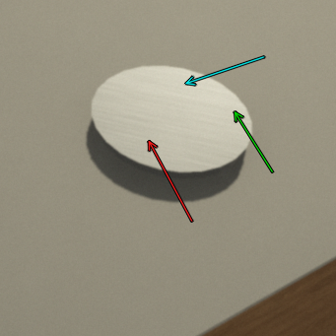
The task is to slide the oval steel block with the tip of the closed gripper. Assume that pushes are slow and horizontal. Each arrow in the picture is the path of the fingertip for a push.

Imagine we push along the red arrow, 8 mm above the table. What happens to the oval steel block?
It slides, and turns clockwise by about 20° (seen from above).

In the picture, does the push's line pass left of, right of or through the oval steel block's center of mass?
Left of it

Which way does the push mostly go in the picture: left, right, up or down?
up

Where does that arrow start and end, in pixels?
From (191, 221) to (149, 141)
